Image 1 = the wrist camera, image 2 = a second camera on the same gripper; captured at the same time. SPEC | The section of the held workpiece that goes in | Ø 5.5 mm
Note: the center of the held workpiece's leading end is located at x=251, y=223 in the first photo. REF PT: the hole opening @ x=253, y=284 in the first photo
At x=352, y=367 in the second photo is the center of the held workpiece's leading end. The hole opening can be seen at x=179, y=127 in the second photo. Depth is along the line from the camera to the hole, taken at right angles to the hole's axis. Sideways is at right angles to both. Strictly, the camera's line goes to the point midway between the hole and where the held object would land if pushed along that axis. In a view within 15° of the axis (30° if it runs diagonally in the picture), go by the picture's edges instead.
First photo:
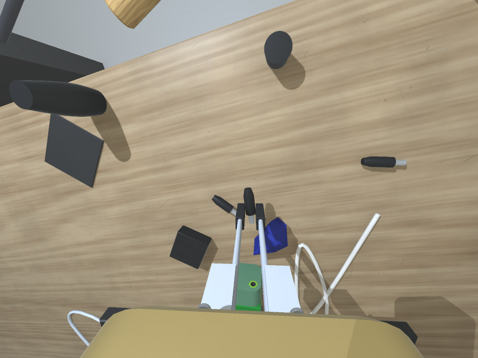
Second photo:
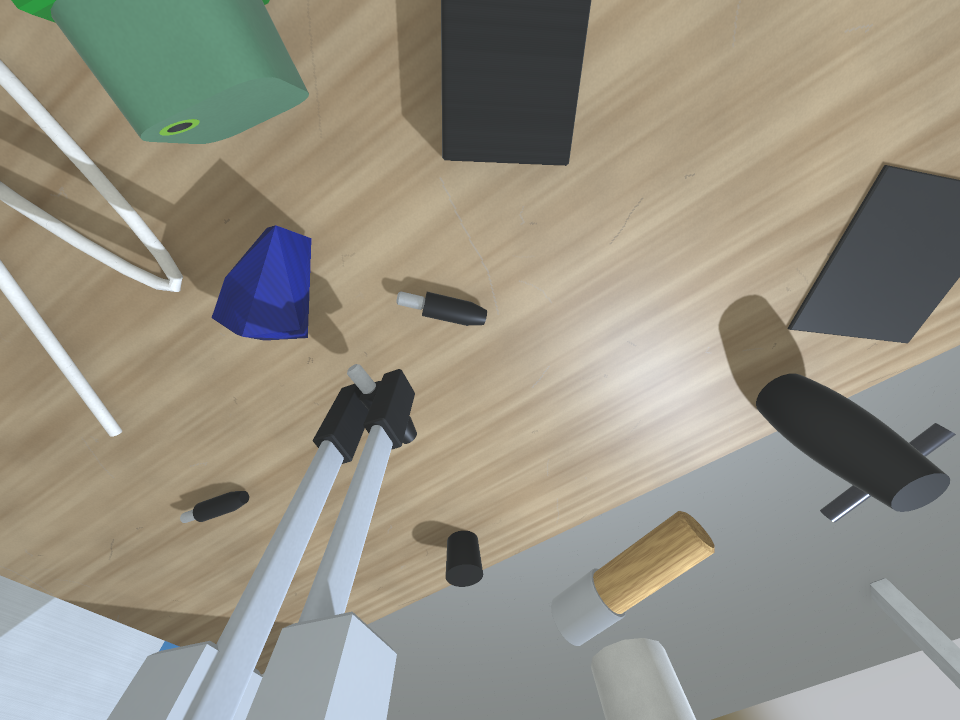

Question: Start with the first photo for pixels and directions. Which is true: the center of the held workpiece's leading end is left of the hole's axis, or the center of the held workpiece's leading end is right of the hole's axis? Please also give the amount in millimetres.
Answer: 1.8 mm left
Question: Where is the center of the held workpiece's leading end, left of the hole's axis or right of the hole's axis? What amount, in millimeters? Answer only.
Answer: 1.8 mm left
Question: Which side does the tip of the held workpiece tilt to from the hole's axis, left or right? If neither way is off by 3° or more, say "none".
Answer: Right
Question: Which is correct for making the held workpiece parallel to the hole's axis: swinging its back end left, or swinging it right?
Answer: Right
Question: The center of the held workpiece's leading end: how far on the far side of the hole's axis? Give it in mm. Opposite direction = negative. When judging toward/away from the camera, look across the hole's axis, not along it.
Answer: 2.2
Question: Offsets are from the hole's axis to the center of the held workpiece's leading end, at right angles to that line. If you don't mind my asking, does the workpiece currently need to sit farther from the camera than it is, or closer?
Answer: closer
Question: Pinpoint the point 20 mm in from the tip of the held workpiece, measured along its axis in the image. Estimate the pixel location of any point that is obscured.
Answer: x=249, y=204
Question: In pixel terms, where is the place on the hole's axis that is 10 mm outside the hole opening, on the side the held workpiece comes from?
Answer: x=253, y=277
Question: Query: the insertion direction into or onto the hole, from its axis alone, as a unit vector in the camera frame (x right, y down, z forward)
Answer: [0.02, 0.95, 0.31]
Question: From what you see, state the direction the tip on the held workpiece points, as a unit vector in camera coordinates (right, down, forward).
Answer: [0.13, 0.95, 0.29]
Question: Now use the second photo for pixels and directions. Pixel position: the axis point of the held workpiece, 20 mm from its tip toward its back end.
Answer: x=385, y=407
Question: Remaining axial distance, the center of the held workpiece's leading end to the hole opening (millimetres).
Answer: 76.5 mm
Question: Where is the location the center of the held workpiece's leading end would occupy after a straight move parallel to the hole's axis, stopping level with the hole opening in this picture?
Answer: x=191, y=124
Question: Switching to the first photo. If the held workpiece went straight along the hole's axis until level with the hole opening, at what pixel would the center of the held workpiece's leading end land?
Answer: x=251, y=282
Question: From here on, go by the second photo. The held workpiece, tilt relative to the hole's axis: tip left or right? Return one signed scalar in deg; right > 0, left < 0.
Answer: -6
